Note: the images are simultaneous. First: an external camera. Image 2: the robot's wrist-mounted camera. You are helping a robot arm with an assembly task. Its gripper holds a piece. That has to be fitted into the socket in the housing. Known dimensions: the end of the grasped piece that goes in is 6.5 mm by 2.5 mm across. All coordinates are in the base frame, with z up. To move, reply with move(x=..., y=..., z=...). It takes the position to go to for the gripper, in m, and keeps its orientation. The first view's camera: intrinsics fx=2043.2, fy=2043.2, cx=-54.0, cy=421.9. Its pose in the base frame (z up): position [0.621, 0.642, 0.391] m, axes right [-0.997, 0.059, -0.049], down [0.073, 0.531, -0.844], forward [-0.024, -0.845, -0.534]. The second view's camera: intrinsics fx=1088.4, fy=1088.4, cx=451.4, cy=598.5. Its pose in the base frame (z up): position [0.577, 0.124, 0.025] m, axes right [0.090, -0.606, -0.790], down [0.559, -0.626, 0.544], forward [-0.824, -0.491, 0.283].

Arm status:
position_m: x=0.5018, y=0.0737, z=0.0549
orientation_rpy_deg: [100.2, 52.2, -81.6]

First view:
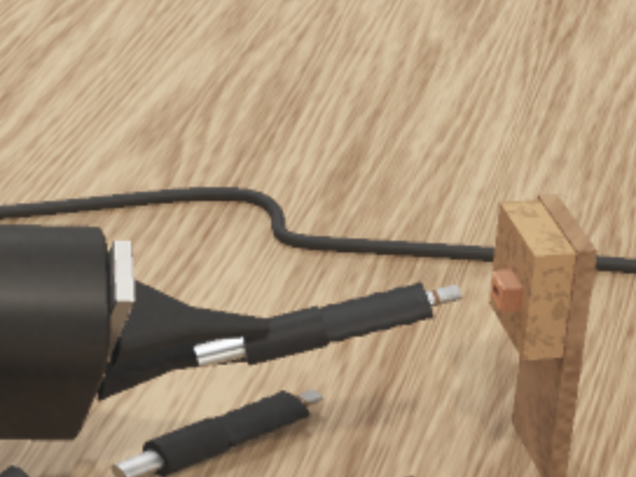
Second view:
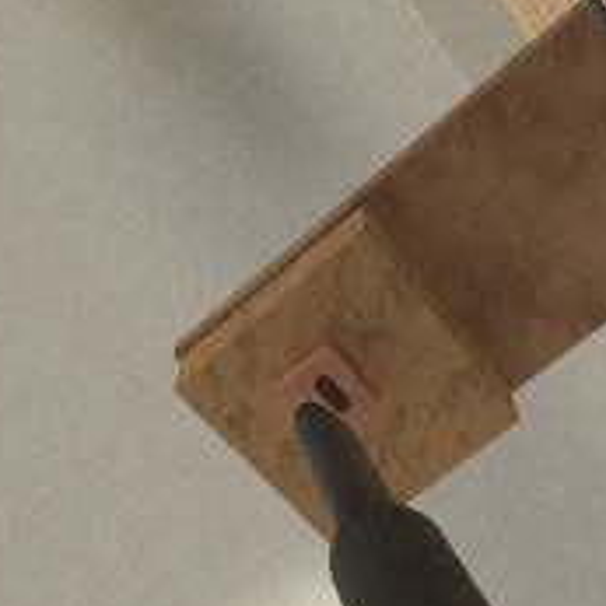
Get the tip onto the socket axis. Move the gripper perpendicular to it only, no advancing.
move(x=0.5018, y=0.0732, z=0.0537)
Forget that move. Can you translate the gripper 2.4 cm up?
move(x=0.5018, y=0.0737, z=0.0789)
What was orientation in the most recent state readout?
[100.2, 52.2, -81.6]
